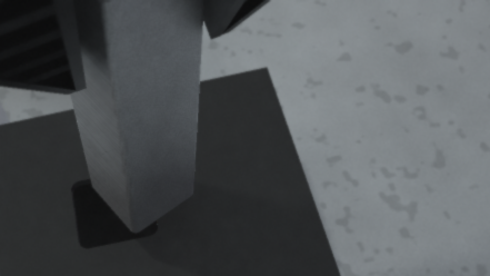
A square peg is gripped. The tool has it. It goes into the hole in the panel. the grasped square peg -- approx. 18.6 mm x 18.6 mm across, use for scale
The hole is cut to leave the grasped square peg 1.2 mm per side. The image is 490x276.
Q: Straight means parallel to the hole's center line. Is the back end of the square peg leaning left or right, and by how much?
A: Right, 3°
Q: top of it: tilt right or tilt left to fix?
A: left
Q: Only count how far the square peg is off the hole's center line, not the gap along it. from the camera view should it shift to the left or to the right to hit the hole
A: to the left
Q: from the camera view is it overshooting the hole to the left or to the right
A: to the right
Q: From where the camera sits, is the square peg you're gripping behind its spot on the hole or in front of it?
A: In front
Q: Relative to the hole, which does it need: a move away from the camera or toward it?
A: away
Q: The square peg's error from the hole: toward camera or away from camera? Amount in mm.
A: Toward camera, 3.2 mm.
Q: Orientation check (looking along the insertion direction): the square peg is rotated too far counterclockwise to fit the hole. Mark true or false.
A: True
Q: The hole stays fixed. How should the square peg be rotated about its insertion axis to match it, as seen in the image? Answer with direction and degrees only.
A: clockwise 27 degrees
